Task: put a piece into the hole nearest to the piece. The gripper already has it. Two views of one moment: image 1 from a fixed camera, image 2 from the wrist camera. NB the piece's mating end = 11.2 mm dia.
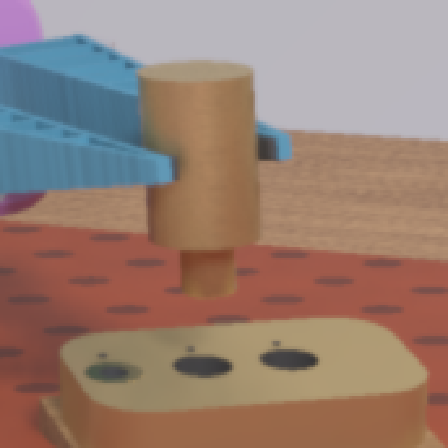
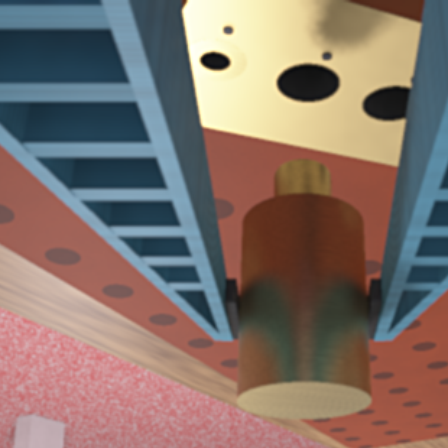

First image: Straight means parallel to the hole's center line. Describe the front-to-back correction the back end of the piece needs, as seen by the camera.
Leaning toward the camera
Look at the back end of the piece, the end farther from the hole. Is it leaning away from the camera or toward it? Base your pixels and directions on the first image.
Away
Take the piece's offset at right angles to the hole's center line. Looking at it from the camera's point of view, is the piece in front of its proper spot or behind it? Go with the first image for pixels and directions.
front
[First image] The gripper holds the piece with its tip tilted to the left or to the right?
The tip is tilted to the right.
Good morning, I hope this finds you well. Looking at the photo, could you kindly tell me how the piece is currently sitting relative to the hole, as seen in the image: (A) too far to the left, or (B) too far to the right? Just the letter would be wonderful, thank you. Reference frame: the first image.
B
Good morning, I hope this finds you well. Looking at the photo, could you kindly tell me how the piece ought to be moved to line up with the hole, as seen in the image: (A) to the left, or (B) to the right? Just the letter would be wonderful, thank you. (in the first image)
A
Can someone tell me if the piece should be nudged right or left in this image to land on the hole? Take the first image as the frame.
It should be nudged left.
